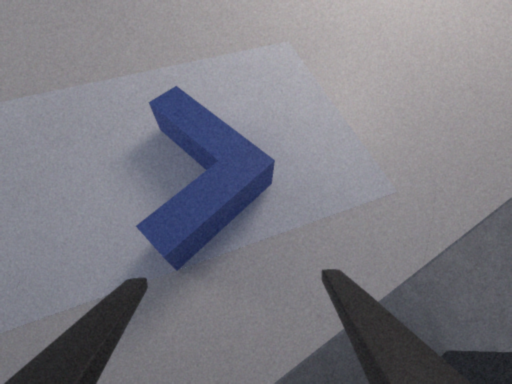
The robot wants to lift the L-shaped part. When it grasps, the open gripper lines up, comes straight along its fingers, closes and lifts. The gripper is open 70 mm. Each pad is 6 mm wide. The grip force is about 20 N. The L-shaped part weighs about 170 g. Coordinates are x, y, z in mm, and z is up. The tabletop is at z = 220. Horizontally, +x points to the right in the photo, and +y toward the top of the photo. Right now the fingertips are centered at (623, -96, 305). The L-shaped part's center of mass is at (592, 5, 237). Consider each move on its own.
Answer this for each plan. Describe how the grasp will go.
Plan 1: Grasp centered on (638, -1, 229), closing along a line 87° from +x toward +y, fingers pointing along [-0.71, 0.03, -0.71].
It slips out as the fingers close.
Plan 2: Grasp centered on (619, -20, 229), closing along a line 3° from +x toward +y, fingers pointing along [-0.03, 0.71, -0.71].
A finger hits the L-shaped part on the way in.
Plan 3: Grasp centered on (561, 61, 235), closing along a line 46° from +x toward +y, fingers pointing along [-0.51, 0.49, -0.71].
It's held firmly, and lifts cleanly.
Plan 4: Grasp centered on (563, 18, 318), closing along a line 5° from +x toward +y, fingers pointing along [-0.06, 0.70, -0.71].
The fingers miss it, and close on air.
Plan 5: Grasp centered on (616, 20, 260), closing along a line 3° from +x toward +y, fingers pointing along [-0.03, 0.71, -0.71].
The fingers miss it, and close on air.
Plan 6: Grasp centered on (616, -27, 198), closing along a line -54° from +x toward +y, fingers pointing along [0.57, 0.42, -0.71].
A finger hits the table on the way in.
